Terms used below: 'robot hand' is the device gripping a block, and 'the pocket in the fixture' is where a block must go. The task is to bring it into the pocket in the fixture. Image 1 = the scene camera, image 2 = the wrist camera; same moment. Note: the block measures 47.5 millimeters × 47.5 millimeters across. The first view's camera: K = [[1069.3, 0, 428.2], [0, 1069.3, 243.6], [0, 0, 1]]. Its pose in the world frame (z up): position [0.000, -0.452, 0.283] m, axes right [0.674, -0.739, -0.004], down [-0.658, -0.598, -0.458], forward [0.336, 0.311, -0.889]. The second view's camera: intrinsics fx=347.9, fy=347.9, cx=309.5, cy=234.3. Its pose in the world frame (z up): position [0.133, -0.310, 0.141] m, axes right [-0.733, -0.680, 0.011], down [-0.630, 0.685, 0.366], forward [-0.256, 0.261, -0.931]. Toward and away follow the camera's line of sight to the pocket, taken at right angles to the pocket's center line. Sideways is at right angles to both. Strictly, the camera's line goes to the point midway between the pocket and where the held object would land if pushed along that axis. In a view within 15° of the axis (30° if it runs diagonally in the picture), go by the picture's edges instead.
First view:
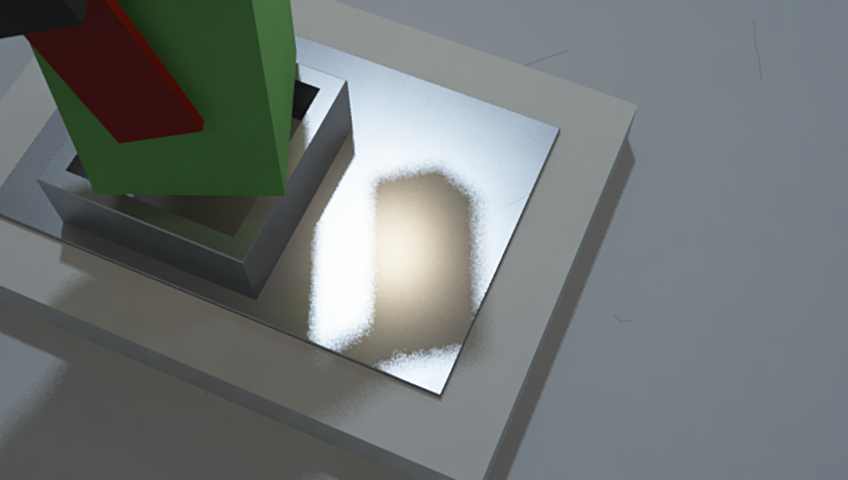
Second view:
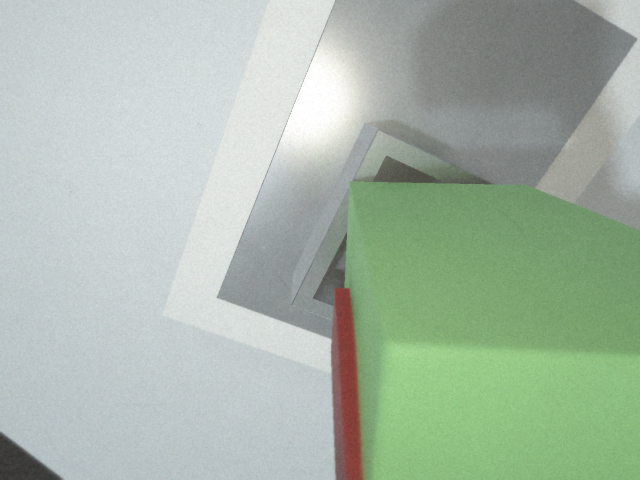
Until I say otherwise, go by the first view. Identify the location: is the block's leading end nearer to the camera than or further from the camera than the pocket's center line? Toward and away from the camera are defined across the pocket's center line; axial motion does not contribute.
nearer

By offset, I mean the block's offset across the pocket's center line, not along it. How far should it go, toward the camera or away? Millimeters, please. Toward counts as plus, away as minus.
-1.4 mm

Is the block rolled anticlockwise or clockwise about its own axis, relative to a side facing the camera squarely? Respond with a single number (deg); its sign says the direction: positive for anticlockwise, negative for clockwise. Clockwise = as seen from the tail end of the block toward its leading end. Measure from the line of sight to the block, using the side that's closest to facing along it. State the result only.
-18

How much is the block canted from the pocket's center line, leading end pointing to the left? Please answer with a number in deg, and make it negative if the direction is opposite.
3

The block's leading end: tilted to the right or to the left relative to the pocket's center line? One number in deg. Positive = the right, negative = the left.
-3

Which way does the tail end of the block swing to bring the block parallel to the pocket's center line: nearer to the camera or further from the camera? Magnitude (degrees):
3 deg nearer

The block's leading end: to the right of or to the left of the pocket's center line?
right

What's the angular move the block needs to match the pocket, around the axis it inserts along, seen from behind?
23 degrees clockwise

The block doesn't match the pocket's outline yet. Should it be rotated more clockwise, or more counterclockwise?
It should be rotated more clockwise.

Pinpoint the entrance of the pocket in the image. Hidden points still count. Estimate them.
(195, 128)

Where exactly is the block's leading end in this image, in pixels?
(200, 121)

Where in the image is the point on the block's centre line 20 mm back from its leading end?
(187, 71)

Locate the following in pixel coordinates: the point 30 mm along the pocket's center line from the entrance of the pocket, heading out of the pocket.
(171, 60)

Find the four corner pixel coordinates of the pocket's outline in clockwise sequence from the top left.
(161, 30), (320, 88), (233, 237), (65, 170)

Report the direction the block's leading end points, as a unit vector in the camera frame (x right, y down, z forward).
[-0.02, 0.52, 0.85]

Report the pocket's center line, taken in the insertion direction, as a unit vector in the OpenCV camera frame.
[0.00, 0.46, 0.89]

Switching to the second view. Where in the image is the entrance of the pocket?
(418, 262)

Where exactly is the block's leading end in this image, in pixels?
(425, 261)

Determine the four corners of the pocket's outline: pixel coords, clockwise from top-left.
(386, 155), (533, 223), (444, 347), (312, 298)

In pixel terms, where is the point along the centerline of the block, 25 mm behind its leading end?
(452, 306)

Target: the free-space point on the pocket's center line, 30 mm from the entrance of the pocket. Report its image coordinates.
(457, 319)

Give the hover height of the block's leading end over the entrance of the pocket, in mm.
4.2

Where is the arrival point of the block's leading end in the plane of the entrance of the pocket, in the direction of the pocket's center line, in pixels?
(421, 255)

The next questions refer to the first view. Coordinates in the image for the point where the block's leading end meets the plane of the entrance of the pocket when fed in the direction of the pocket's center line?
(203, 130)

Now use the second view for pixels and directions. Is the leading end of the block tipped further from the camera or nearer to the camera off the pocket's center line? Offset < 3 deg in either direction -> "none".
further

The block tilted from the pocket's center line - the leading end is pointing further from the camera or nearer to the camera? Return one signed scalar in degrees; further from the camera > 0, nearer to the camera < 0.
4

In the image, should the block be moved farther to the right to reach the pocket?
No

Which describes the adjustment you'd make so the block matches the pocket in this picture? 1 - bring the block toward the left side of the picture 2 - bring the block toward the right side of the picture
1
